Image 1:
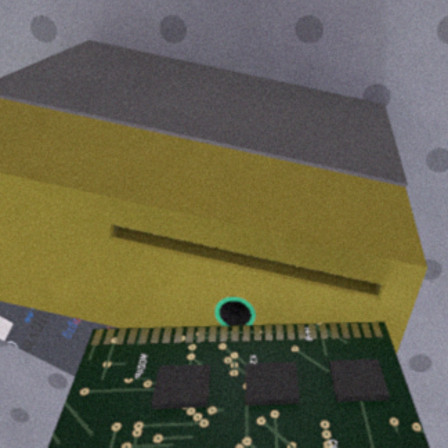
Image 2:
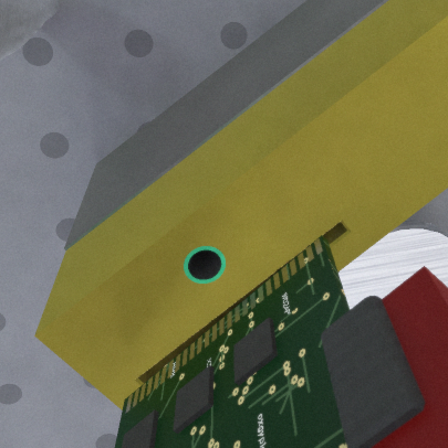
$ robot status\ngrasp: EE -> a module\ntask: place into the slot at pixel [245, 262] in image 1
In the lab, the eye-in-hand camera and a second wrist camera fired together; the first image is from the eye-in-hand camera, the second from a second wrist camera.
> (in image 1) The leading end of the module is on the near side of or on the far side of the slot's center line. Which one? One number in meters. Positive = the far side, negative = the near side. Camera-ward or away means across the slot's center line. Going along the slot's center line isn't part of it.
0.007
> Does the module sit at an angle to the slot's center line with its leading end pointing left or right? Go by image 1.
Left
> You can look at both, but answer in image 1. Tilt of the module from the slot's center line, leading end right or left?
Left
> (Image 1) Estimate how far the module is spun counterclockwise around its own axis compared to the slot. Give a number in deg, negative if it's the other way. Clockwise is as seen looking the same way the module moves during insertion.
9
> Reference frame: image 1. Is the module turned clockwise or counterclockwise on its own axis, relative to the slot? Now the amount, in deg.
Counterclockwise, 9°
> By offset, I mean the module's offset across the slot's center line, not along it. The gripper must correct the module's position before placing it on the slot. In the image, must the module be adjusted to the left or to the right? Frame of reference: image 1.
To the left
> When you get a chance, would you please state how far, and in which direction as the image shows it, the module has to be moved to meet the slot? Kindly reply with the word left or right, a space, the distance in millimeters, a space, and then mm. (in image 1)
left 3 mm
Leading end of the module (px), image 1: (242, 327)
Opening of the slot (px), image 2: (243, 305)
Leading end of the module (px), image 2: (220, 323)
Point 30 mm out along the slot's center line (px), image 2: (272, 425)
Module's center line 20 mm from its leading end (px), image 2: (219, 424)
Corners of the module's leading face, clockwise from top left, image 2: (126, 396), (318, 236), (324, 241), (133, 400)
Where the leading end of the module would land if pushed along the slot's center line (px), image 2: (215, 292)
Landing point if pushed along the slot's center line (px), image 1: (251, 291)
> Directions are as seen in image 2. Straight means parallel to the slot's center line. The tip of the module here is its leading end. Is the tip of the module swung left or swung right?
It's swung right.
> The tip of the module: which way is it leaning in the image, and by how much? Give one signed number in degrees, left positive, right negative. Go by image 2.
-8°
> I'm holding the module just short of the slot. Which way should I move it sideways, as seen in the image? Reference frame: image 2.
Right.
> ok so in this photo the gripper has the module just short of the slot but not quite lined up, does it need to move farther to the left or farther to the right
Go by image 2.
farther to the right
